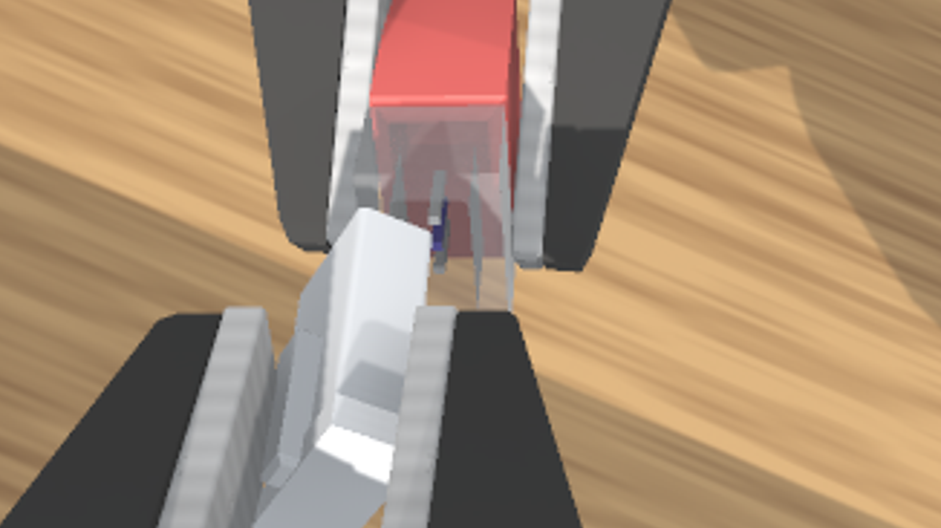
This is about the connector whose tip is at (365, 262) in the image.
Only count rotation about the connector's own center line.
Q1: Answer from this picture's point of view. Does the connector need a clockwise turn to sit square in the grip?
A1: no

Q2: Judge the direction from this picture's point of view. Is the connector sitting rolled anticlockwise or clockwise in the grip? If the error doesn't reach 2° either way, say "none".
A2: clockwise

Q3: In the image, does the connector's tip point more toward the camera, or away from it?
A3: away
